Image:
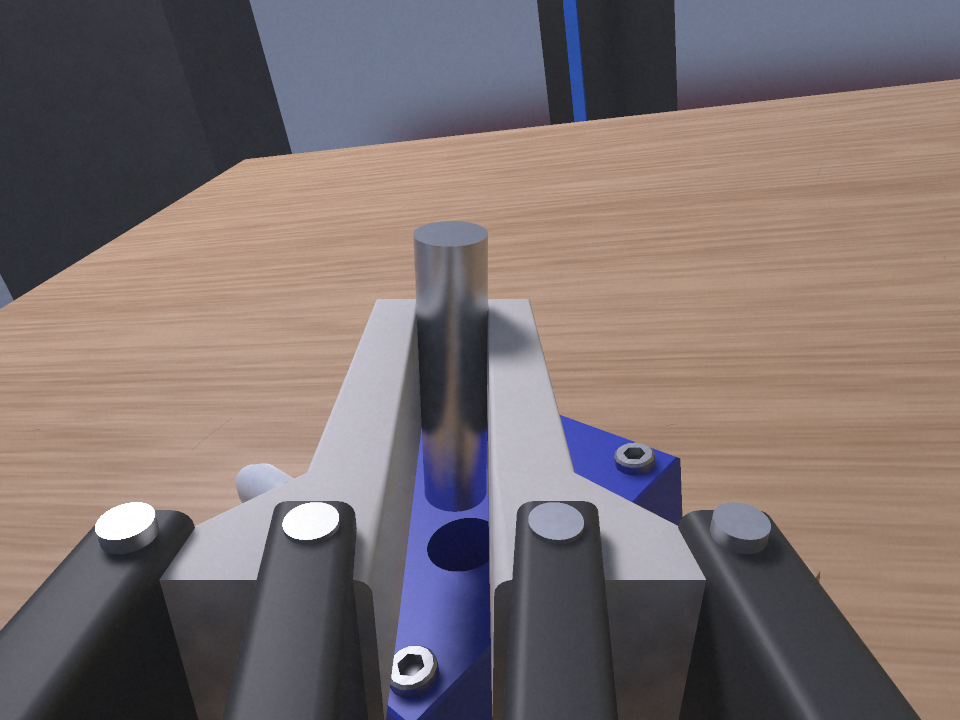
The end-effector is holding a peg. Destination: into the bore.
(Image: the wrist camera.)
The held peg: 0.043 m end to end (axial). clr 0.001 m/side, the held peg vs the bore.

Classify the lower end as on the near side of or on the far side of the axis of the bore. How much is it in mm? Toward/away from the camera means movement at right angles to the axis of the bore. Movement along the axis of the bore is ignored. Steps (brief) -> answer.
Lower end at x=455, y=491, bore at x=463, y=543
Gap along the axis ≈ 6.8 mm
Pushed straight in, it lands at x=462, y=523
Its miss has a component of 19.6 px to the far side
Scale that way ≈ 4.26 px/mm
Offset = 19.6 / 4.26 = 4.6 mm
Answer: 4.6 mm to the far side
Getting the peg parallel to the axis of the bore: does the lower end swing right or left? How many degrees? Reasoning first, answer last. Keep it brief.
Lower end at x=455, y=491
30 mm back along its center line: x=452, y=321
If it were straight, that would be at x=418, y=323
The difference has a component of 33.7 px right
At about 7.2 px/mm, that's 33.7 / 7.2 = 4.7 mm
Its tail end leans asin(4.7 / 30) = 9° that way, so its lower end points left
Answer: 9 degrees right
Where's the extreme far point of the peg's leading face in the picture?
x=451, y=472
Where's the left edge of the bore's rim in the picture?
x=427, y=552
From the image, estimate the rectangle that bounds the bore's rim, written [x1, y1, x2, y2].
[427, 517, 501, 571]
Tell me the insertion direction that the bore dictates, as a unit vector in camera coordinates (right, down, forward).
[0.16, 0.86, 0.48]
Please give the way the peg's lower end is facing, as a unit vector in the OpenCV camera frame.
[0.00, 0.88, 0.48]
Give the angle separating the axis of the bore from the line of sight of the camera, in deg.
48
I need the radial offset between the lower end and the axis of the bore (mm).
4.6
